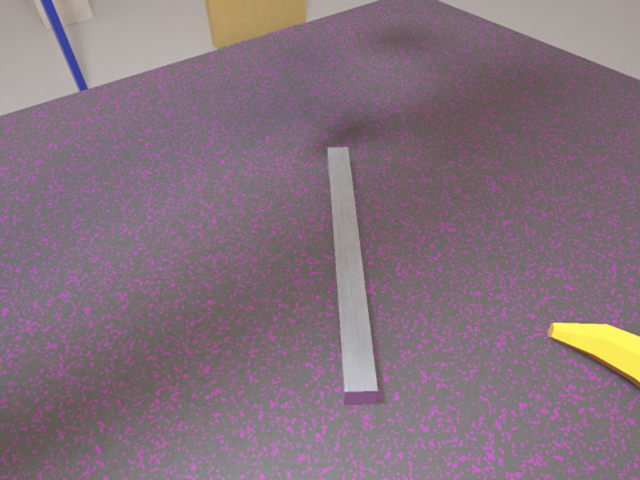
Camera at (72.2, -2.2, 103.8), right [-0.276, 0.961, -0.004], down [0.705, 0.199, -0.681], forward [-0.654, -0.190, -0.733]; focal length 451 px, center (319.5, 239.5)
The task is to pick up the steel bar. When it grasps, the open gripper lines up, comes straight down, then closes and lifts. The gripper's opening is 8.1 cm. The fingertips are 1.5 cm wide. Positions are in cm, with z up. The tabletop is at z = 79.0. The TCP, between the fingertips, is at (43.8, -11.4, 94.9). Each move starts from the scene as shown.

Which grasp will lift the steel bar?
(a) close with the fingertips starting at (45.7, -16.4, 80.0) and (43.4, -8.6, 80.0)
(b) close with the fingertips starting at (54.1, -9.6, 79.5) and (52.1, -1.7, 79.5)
(b)

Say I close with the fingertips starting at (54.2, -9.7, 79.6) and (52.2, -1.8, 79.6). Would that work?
Yes

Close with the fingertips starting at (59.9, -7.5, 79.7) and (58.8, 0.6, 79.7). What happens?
It swings in the fingers, since they grip too far from its center of mass.
